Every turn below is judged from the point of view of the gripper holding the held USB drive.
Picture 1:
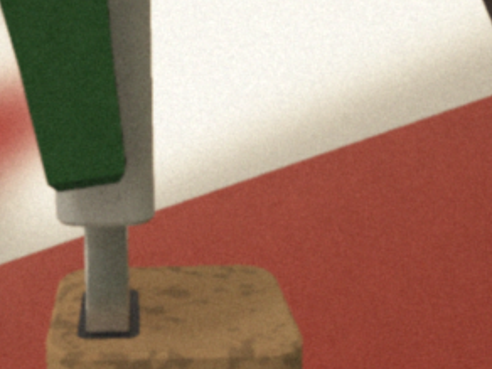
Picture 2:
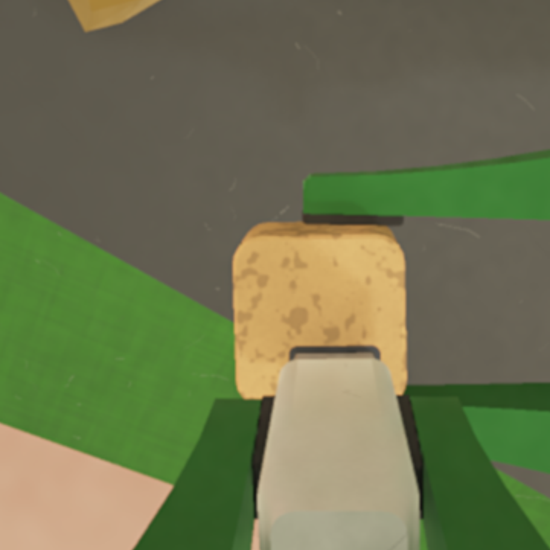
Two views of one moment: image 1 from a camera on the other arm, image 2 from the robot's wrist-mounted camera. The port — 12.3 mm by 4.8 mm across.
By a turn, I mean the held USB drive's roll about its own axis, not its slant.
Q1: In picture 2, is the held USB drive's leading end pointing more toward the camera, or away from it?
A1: Away
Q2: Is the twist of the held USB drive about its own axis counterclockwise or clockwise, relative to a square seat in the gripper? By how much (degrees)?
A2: 0 degrees
